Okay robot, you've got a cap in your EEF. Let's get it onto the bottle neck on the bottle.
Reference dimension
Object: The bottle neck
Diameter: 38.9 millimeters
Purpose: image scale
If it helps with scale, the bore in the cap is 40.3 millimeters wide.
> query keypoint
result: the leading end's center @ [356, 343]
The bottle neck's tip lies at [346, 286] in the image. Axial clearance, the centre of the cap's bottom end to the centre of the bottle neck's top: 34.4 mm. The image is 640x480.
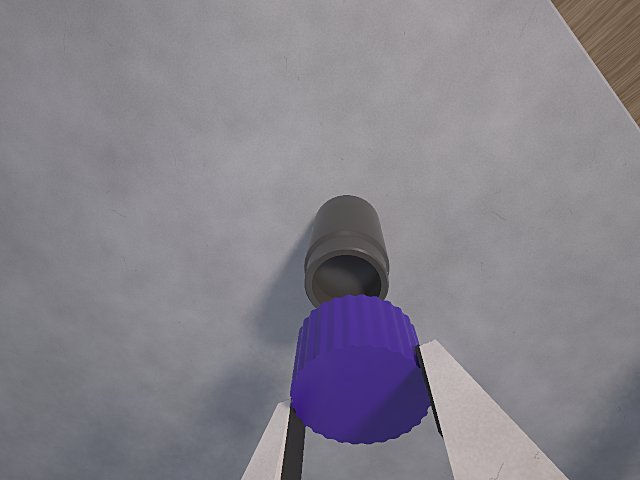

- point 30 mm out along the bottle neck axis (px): [346, 326]

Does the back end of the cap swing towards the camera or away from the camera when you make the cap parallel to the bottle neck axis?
towards
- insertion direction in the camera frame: [0.07, -0.40, 0.91]

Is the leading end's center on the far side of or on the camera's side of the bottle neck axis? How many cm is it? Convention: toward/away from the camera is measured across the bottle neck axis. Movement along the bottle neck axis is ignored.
far side, 0.41 cm

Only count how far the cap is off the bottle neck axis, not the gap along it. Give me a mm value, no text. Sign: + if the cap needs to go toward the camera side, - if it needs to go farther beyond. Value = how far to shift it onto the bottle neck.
4.1
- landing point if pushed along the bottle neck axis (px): [354, 293]
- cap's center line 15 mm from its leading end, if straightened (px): [357, 373]
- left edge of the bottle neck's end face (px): [306, 286]
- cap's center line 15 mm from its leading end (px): [358, 374]
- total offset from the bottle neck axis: 0.56 cm
